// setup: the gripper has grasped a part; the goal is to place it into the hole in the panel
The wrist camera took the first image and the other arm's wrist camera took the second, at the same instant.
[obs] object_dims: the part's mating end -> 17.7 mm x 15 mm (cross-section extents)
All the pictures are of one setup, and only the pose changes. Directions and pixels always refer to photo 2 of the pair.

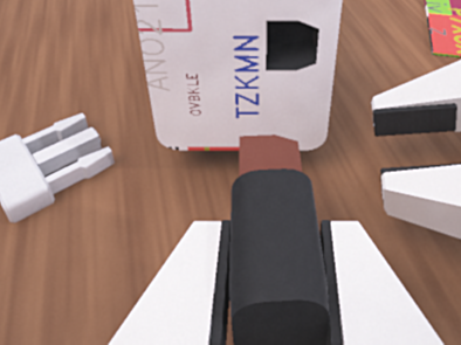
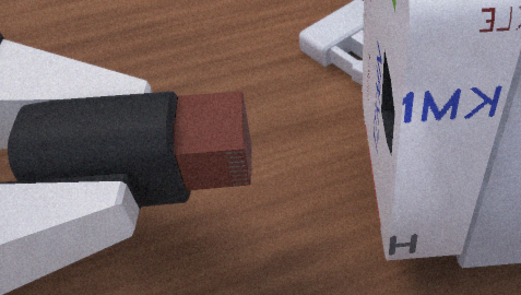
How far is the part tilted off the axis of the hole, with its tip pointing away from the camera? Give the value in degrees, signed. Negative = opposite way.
2.9
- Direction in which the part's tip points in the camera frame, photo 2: [0.99, -0.08, 0.09]

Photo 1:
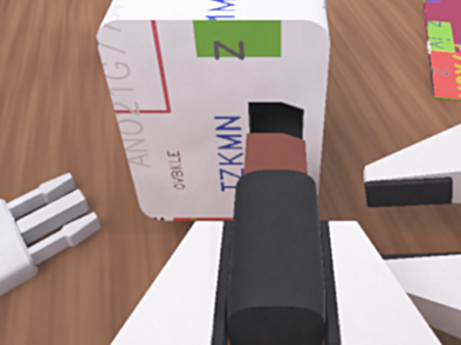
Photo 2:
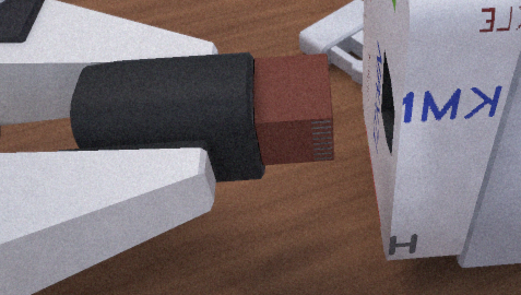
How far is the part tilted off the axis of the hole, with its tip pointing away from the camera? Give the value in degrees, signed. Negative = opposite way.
0.0
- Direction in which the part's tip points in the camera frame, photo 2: [1.00, -0.07, 0.04]

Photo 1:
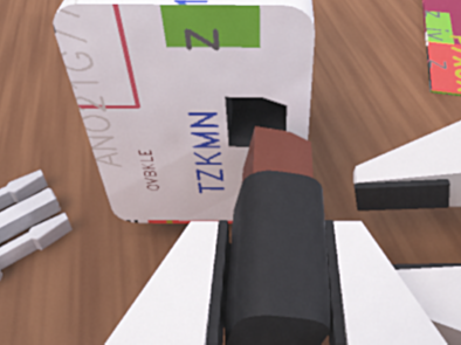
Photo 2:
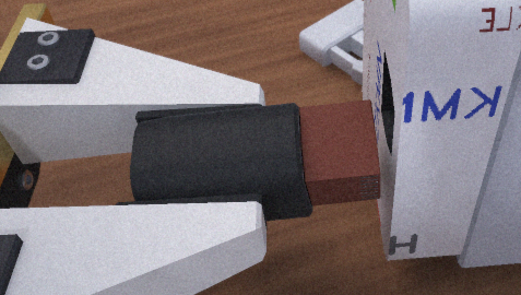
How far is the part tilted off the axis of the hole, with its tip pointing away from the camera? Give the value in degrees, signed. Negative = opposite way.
-2.8
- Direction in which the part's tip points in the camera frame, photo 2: [0.99, -0.11, -0.01]

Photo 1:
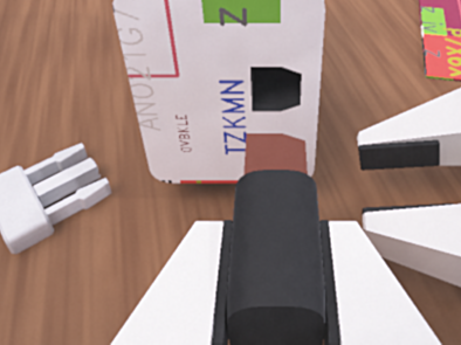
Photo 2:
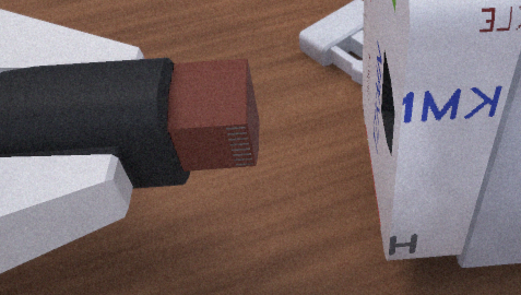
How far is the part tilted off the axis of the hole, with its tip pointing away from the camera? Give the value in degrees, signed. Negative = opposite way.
0.0
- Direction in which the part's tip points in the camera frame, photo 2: [1.00, -0.07, 0.04]
